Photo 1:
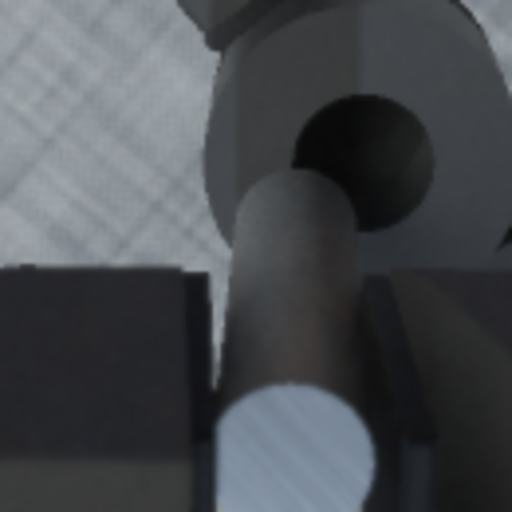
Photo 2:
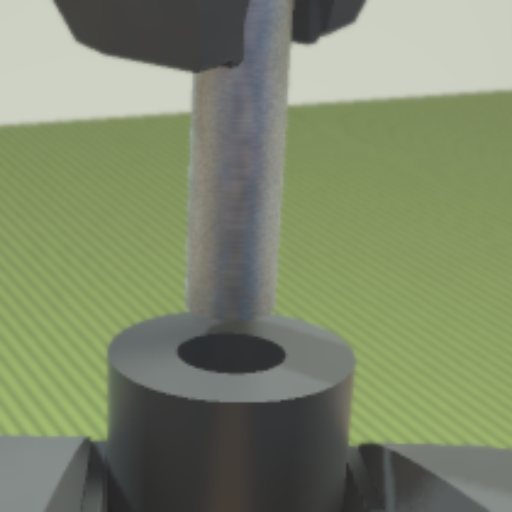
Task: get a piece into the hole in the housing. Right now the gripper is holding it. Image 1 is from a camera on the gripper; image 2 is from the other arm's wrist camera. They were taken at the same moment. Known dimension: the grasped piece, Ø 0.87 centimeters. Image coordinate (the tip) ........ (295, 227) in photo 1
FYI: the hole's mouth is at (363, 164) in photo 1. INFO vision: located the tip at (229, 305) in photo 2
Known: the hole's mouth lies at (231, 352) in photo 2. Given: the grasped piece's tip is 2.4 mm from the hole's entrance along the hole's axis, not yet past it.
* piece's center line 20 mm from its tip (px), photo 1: (293, 306)
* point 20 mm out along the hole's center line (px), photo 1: (371, 234)
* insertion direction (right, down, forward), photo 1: [0.07, -0.28, 0.96]
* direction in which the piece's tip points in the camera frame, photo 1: [0.08, -0.28, 0.96]
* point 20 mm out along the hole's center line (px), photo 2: (241, 140)
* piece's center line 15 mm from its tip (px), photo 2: (237, 151)
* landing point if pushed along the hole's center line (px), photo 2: (228, 328)
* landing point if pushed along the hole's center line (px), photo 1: (295, 219)
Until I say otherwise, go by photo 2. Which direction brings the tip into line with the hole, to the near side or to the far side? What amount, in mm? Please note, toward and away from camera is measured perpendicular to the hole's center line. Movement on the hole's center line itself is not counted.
6.4 mm to the near side
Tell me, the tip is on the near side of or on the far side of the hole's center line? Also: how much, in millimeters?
6.4 mm to the far side
